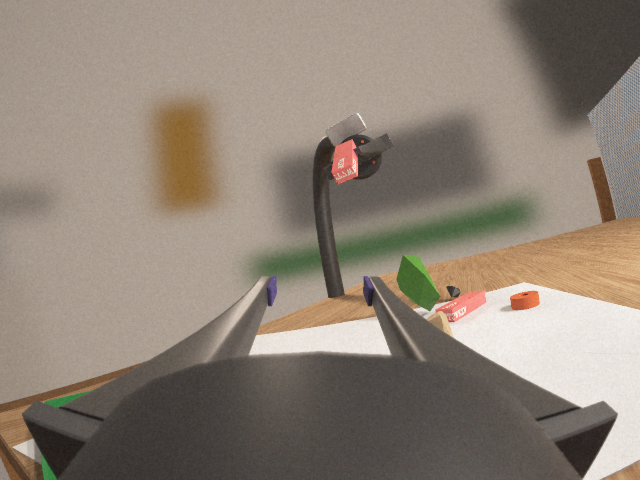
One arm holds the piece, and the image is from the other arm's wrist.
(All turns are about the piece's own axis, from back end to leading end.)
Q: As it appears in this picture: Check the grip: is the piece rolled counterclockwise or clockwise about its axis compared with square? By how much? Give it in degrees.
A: 5° clockwise
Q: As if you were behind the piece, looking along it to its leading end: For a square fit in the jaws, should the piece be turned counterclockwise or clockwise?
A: clockwise
